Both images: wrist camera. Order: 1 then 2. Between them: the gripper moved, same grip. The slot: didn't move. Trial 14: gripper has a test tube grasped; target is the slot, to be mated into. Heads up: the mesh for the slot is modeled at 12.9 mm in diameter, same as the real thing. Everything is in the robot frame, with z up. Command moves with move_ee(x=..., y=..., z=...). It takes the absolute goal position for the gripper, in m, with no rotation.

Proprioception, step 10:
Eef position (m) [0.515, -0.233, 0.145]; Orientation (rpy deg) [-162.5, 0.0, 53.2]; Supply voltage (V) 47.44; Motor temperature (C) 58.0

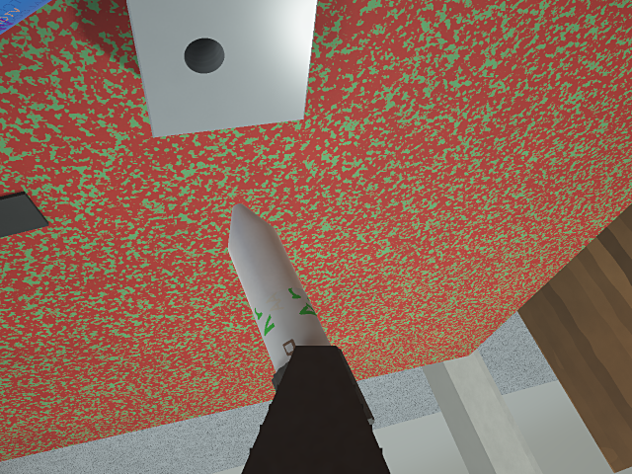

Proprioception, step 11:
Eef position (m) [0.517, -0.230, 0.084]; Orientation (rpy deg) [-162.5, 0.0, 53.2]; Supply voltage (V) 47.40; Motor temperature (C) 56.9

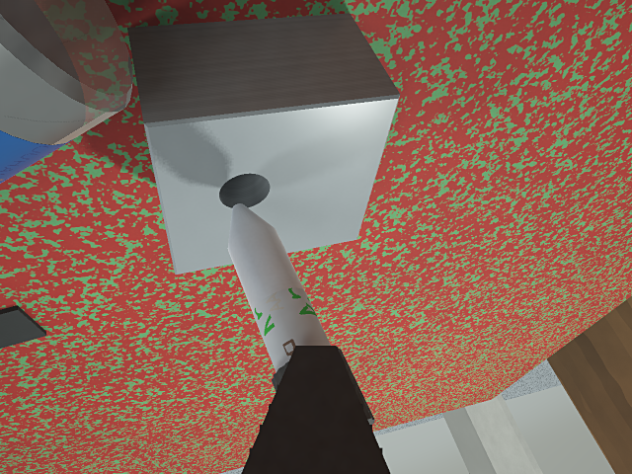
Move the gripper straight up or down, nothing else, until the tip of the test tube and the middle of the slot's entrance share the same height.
move_ee(x=0.517, y=-0.230, z=0.079)

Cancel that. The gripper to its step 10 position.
move_ee(x=0.515, y=-0.233, z=0.145)

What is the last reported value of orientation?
[-162.5, 0.0, 53.2]

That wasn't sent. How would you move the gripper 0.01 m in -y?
move_ee(x=0.517, y=-0.240, z=0.084)
